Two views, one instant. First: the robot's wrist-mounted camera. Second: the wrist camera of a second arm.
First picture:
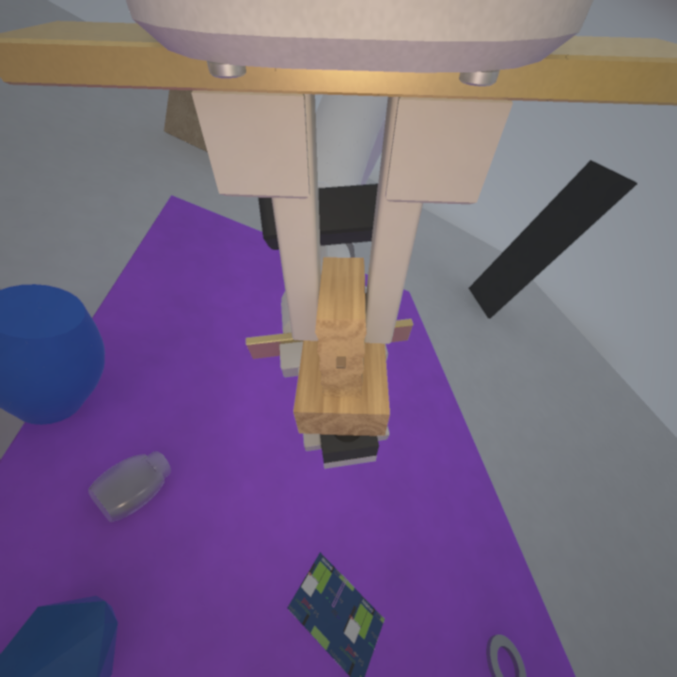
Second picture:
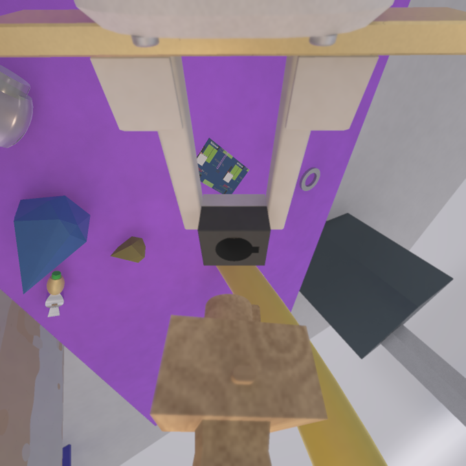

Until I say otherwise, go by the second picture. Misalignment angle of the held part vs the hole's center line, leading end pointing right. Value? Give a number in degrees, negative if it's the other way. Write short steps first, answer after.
Leading end at (228, 305)
30 mm back along its center line: (226, 405)
If it were straight, that would be at (226, 406)
The difference has a component of 0.2 px left
At about 3.56 px/mm, that's 0.2 / 3.56 = 0.1 mm
Its back end leans asin(0.1 / 30) = 0° that way
Answer: 0
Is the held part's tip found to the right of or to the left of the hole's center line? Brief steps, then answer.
Leading end at (228, 305), hole at (234, 250)
Gap along the axis ≈ 27.1 mm
Pushed straight in, it lands at (229, 249)
Its miss has a component of 4.6 px left
Scale that way ≈ 2.15 px/mm
Offset = 4.6 / 2.15 = 2.1 mm
Answer: left
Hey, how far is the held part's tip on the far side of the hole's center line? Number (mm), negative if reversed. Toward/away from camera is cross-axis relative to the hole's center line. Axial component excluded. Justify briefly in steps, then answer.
The second picture: leading end at (228, 305), hole at (234, 250)
The first picture: leading end at (343, 404), hole at (347, 427)
Let g be the gap along the axis, d the offset away from the second picture's camera, and s the offset to the right in the second picture
s ≈ -2.1 mm
In the second picture it looks 20.7 mm out along the axis: 0.77 g + 0.64 d + 0.01 s = 20.7
In the first picture it looks 10.5 mm out along the axis: 0.39 g - 0.91 d + 0.15 s = 10.5
Solving: g = 27.1 mm, d = -0.3 mm
Answer: -0.3
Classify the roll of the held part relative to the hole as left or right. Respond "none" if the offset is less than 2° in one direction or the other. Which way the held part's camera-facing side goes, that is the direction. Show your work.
Across its leading end, its midline runs from (203, 302) to (253, 307)
Matched to the hole, that would run from (203, 305) to (253, 305)
So it's rolled about 10° right
Answer: right
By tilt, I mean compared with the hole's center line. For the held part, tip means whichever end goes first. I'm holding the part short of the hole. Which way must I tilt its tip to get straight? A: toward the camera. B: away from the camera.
A
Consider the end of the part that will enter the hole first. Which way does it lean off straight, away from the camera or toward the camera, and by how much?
Away from the camera, 2°
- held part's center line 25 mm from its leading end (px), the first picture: (343, 376)
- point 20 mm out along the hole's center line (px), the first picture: (347, 411)
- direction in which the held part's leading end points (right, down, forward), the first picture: [0.02, 0.65, 0.76]
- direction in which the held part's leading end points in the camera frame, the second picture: [0.00, -0.70, 0.71]
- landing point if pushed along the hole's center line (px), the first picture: (343, 427)
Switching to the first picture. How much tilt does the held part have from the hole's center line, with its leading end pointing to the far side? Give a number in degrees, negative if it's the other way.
-2
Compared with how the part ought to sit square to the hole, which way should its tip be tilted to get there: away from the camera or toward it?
Away from the camera
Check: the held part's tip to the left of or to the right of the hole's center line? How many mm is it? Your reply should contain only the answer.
left, 2.1 mm
